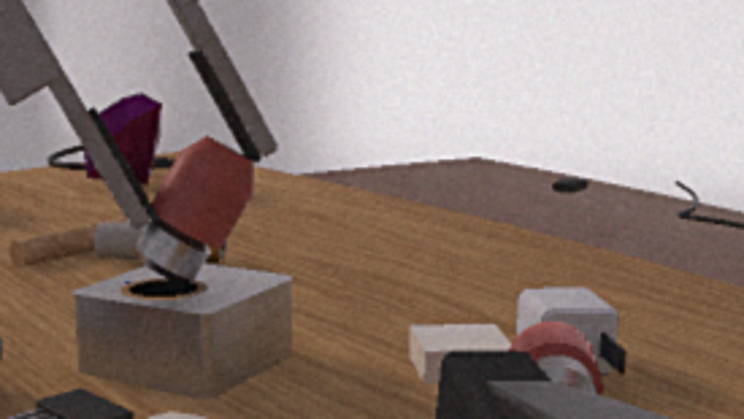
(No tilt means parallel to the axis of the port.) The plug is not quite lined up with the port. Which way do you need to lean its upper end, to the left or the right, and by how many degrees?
To the left, 31°

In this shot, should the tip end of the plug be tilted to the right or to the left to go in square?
It should be tilted to the right.

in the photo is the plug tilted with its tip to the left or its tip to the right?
left
